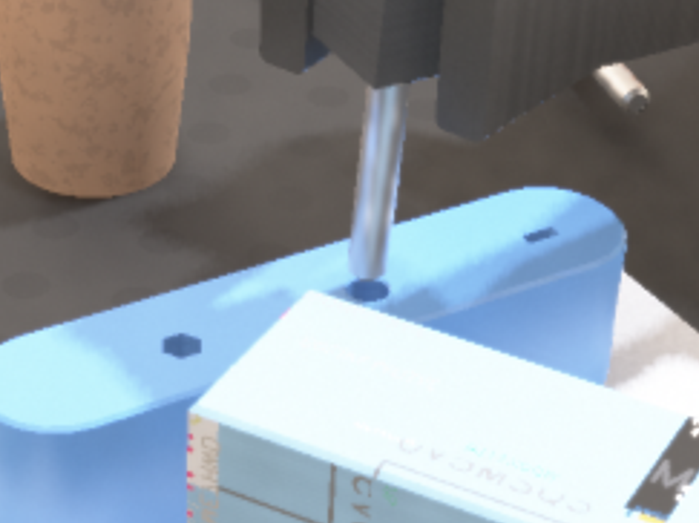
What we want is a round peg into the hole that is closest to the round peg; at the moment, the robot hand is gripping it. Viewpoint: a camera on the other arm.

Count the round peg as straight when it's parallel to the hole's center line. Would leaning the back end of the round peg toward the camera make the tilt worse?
Yes
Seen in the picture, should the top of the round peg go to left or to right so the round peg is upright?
left
